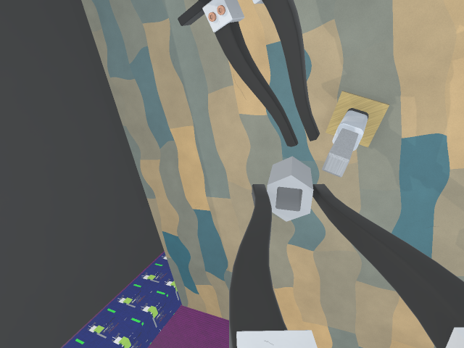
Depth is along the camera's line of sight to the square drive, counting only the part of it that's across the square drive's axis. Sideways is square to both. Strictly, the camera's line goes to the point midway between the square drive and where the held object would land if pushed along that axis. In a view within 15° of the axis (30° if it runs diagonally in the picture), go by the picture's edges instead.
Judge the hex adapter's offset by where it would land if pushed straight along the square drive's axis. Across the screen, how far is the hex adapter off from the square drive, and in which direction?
20.1 mm to the left
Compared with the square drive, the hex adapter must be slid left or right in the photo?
Right
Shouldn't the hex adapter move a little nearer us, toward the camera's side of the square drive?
Yes
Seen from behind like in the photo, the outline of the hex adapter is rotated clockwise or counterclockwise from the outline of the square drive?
counterclockwise
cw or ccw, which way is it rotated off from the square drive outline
ccw
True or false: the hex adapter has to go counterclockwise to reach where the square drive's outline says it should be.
False.
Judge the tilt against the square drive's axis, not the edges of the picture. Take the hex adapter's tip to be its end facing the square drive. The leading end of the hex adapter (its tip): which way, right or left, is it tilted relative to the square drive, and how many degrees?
Left, 12°
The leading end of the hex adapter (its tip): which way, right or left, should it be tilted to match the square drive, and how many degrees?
Right, 12°
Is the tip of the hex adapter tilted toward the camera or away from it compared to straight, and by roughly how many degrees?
Away from the camera, 11°
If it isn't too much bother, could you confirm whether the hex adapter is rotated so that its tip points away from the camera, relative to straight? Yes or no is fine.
Yes
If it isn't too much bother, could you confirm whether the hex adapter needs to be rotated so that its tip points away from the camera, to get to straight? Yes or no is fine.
No
